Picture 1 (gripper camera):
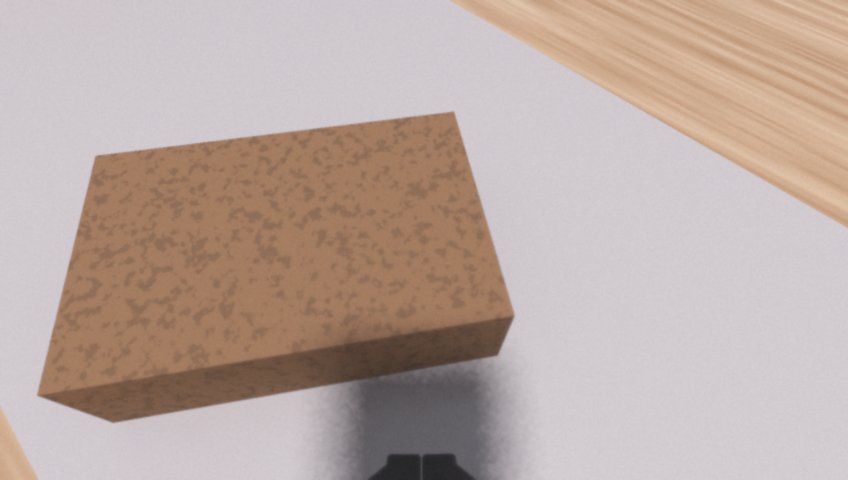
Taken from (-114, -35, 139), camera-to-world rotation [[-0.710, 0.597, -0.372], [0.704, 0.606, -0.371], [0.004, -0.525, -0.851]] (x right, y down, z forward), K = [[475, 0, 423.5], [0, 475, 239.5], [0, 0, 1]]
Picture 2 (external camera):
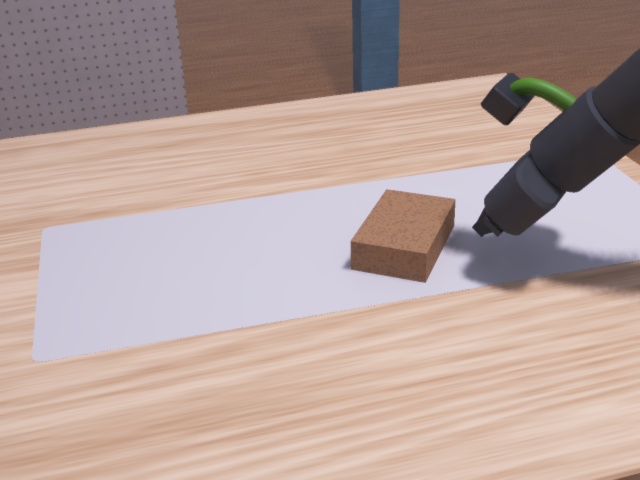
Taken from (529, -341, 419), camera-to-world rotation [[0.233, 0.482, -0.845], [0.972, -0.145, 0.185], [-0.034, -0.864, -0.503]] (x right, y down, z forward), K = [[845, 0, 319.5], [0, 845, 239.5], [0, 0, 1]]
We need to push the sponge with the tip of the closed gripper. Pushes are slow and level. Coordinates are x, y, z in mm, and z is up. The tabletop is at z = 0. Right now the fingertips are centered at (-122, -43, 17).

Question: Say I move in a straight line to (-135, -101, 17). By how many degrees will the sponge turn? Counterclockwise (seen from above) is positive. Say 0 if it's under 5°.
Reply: 0

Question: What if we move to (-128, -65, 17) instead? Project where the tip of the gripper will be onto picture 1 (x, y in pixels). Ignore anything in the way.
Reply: (377, 389)
